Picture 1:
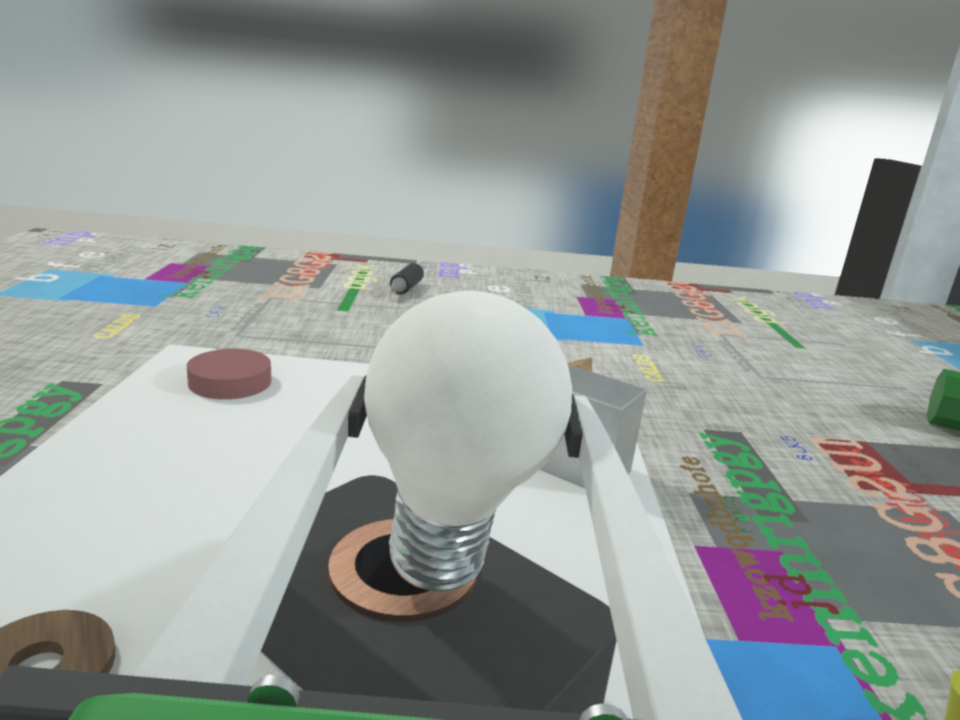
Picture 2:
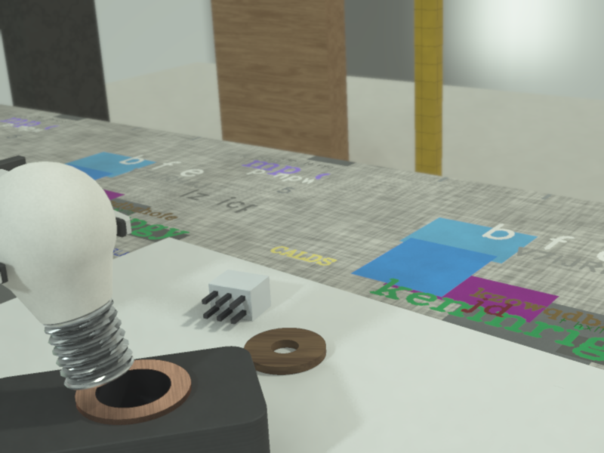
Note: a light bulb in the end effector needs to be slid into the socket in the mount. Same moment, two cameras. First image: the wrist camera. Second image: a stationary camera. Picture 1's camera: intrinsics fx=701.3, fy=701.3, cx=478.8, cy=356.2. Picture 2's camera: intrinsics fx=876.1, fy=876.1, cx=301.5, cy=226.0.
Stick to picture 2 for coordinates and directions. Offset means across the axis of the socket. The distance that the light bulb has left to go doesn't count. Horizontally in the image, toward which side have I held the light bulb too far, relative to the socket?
The left.
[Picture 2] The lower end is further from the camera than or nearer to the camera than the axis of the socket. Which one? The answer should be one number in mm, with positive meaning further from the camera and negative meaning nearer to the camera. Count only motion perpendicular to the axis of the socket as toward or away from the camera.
-1
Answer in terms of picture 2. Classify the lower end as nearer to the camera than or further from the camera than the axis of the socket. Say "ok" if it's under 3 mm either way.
ok
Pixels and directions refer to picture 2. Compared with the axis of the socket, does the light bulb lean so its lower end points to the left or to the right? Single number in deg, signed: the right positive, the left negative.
11.3
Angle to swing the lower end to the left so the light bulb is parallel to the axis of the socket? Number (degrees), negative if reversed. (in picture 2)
11.3
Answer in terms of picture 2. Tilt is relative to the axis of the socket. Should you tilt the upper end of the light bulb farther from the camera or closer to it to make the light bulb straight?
closer
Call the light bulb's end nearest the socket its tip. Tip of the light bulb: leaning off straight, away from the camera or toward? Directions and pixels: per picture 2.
Toward
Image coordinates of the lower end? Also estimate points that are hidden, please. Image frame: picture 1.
(436, 553)
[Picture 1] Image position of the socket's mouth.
(403, 562)
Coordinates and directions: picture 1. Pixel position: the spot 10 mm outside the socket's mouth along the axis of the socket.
(405, 532)
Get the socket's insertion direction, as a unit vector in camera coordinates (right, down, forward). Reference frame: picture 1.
[-0.09, 0.92, 0.37]
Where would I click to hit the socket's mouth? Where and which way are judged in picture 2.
(133, 387)
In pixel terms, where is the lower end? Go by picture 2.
(100, 373)
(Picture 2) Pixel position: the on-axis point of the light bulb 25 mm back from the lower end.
(76, 309)
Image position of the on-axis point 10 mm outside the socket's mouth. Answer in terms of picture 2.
(130, 363)
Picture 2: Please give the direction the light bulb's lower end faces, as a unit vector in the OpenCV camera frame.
[0.27, 0.93, 0.26]
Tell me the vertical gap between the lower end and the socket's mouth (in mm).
8
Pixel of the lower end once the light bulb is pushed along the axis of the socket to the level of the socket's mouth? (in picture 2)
(103, 393)
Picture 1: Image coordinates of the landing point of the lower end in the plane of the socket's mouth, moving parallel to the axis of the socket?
(434, 578)
